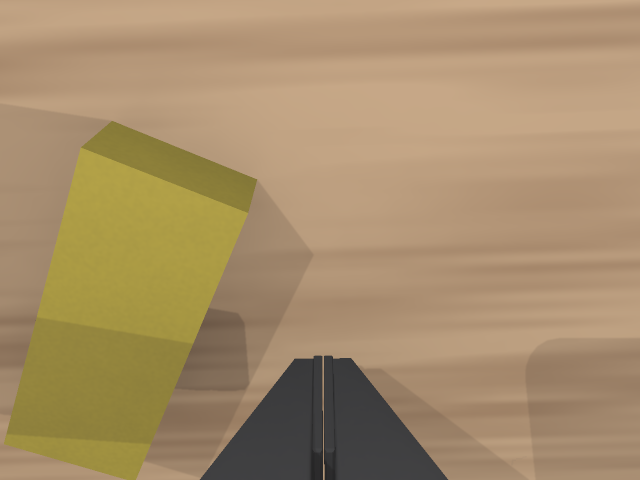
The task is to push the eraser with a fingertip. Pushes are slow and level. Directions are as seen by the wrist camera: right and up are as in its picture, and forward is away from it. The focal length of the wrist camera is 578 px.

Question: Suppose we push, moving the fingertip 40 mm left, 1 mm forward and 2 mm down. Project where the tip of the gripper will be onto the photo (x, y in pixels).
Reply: (73, 405)

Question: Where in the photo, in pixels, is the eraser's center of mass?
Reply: (124, 318)

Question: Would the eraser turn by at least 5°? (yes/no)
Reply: yes
